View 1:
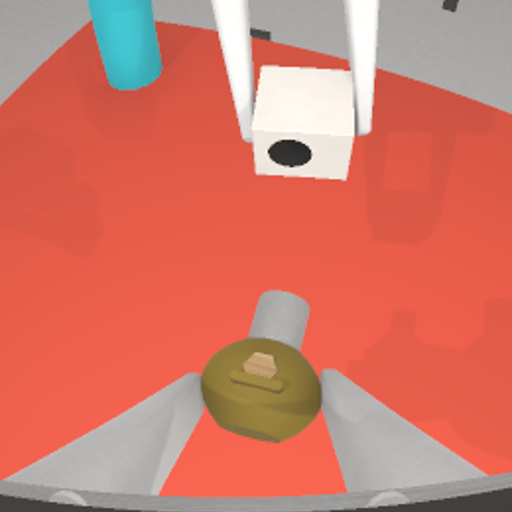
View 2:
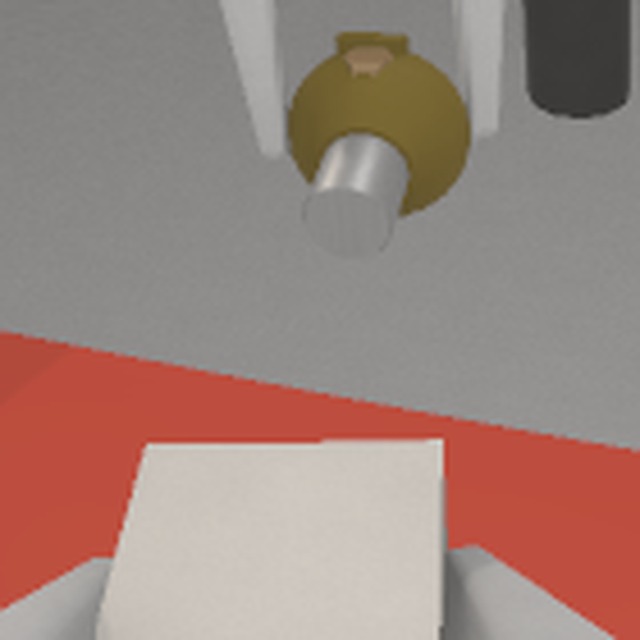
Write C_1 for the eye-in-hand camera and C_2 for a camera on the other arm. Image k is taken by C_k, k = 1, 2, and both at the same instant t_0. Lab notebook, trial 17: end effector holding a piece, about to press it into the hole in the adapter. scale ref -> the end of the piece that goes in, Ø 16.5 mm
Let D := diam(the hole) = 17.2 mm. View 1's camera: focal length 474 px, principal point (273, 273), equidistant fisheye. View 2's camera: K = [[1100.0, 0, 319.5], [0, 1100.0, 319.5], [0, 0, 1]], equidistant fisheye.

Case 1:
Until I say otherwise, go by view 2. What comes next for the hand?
Swing the piece's rear end 8.1° to the left and 5.8° further from the camera, pivoting on its tip. Move the piece 3.7 mm to the right and 3.5 mm further from the camera. Then push it straight in.
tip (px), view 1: (285, 302)
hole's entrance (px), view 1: (289, 153)
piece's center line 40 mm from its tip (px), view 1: (252, 423)
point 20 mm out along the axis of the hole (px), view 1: (286, 195)
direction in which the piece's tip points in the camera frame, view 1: [0.25, -0.85, 0.46]
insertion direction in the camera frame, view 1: [0.09, -0.91, 0.41]
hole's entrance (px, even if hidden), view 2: (338, 511)
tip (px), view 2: (346, 224)
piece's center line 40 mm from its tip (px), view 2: (388, 106)
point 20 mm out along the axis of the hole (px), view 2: (348, 410)
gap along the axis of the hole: 63.4 mm
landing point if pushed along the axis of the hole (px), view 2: (312, 490)
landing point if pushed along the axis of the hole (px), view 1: (297, 147)

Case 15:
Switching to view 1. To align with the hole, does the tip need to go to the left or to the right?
left

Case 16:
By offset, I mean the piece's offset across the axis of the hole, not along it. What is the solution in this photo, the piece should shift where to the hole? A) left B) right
A
